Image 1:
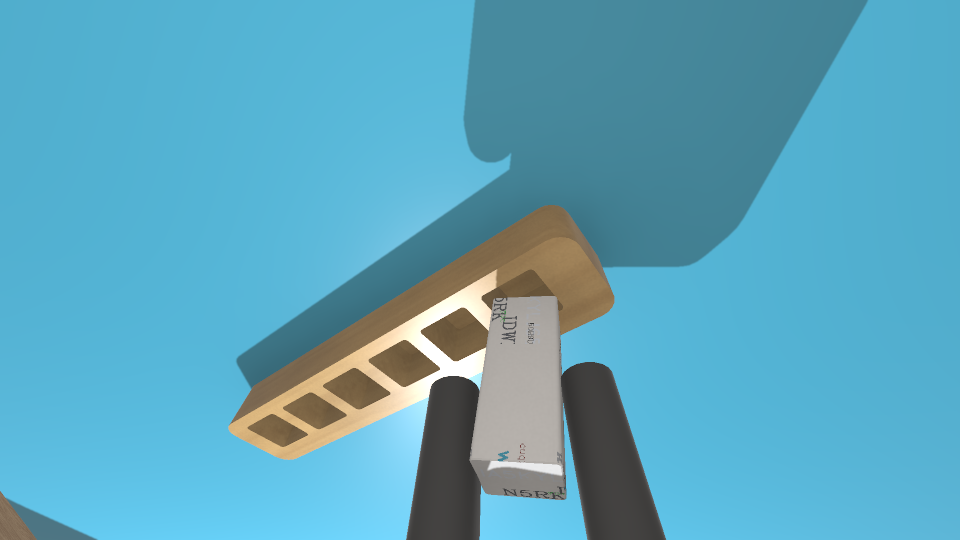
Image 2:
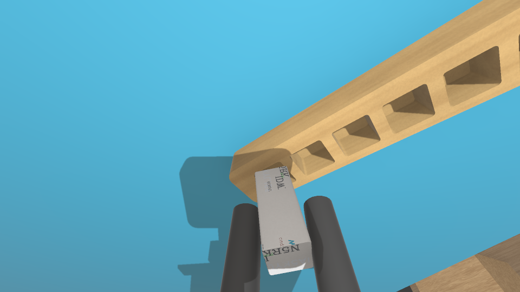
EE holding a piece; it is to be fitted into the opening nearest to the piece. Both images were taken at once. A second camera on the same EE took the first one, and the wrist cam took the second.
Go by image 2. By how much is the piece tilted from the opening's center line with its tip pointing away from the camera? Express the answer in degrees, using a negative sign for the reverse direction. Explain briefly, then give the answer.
Tip at [273, 180]
30 mm back along its center line: [282, 226]
If it were straight, that would be at [274, 230]
The difference has a component of 3.1 px nearer to the camera
At about 1.3 px/mm, that's 3.1 / 1.3 = 2.4 mm
Its back end leans asin(2.4 / 30) = 5° that way, so its tip points further from the camera
So: 5

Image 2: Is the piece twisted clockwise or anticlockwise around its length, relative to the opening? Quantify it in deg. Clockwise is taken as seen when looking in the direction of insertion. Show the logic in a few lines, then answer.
Across its tip, its midline runs from [257, 184] to [288, 177]
Matched to the opening, that would run from [260, 188] to [286, 172]
So it's rolled about 26° clockwise
So: clockwise, 26°

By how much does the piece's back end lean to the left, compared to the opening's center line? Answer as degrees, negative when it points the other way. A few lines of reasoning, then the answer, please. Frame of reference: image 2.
Tip at [273, 180]
30 mm back along its center line: [282, 226]
If it were straight, that would be at [274, 230]
The difference has a component of 7.7 px to the right
At about 2.28 px/mm, that's 7.7 / 2.28 = 3.4 mm
Its back end leans asin(3.4 / 30) = 7° that way, so its tip points to the left
So: -7

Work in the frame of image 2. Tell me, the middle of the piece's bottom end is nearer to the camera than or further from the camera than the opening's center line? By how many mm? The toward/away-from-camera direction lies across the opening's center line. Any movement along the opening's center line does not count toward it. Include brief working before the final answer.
Image 2: tip at [273, 180], opening at [275, 177]
Image 1: tip at [527, 318], opening at [522, 302]
Let g be the gap along the axis, d the offset away from image 2's camera, and s the offset to the right in image 2
s ≈ -1.3 mm
In image 2 it looks 1.7 mm out along the axis: 0.71 g + 0.71 d + 0.01 s = 1.7
In image 1 it looks 4.6 mm out along the axis: 0.66 g - 0.75 d - 0.05 s = 4.6
Solving: g = 4.5 mm, d = -2.1 mm
So: nearer, 2.1 mm
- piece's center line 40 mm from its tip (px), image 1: [520, 458]
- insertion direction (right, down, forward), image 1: [0.03, -0.58, 0.82]
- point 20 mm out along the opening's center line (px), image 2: [276, 206]
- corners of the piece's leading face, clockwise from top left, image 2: [254, 171], [286, 165], [290, 189], [260, 195]
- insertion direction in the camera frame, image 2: [0.03, -0.58, 0.82]
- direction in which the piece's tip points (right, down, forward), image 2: [-0.08, -0.50, 0.86]
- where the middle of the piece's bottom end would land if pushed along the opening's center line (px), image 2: [272, 175]
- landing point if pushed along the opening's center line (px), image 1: [526, 307]

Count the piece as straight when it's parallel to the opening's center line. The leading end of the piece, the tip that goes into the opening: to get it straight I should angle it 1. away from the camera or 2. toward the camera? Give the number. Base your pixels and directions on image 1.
1
